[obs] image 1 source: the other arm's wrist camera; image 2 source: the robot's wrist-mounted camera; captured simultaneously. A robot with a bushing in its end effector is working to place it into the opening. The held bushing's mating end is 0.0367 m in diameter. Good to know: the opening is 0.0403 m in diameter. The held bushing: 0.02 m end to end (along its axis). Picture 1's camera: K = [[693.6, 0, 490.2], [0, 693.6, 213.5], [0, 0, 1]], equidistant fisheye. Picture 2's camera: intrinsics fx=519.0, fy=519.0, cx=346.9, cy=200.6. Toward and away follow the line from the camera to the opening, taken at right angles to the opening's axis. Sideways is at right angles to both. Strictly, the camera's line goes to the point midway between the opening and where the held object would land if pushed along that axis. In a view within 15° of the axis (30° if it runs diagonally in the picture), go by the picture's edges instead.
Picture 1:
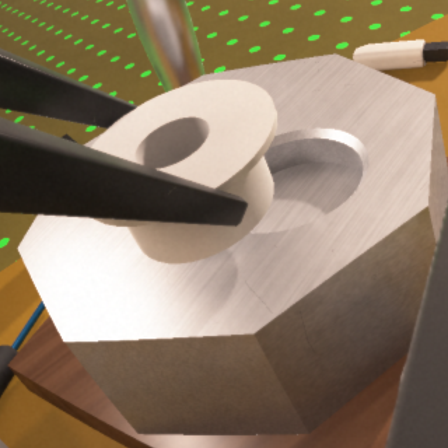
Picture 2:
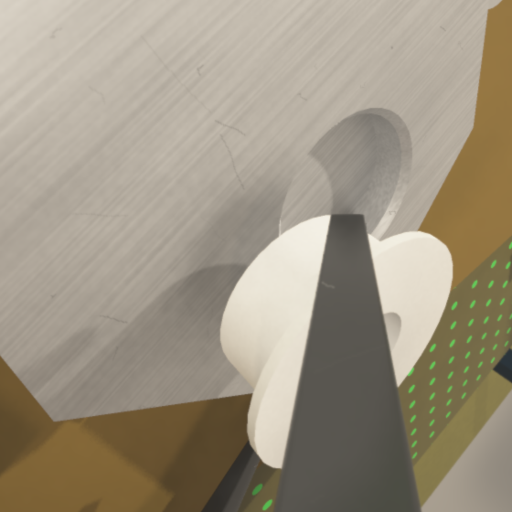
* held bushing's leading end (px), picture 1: [202, 207]
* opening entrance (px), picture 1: [288, 176]
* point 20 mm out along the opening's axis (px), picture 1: [266, 112]
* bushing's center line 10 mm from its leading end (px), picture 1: [187, 175]
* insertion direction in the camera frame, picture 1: [0.10, 0.75, 0.65]
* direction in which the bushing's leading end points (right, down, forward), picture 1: [0.11, 0.72, 0.68]
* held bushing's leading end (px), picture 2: [298, 294]
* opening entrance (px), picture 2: [352, 198]
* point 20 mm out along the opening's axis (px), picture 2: [419, 237]
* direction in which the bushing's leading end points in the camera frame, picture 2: [-0.69, -0.46, 0.56]
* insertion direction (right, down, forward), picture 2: [-0.71, -0.42, 0.56]
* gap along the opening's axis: 9.4 mm
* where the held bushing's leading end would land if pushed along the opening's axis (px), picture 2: [269, 271]
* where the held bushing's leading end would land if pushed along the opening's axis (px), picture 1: [216, 235]

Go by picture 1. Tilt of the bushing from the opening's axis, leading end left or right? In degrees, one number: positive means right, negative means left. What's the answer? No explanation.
1

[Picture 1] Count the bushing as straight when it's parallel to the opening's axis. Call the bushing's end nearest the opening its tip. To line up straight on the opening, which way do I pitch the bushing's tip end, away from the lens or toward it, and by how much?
Toward the lens, 2°

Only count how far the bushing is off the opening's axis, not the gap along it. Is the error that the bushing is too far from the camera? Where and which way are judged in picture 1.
No

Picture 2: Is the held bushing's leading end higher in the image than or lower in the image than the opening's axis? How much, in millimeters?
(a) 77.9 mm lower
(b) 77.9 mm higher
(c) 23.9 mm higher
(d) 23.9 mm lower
d

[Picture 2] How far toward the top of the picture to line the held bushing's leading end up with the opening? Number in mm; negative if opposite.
23.9

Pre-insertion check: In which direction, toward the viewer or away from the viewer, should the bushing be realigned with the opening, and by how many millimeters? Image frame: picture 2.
Away from the viewer, 10.5 mm

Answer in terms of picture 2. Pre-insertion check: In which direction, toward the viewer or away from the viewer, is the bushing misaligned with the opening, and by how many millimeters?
Toward the viewer, 10.5 mm
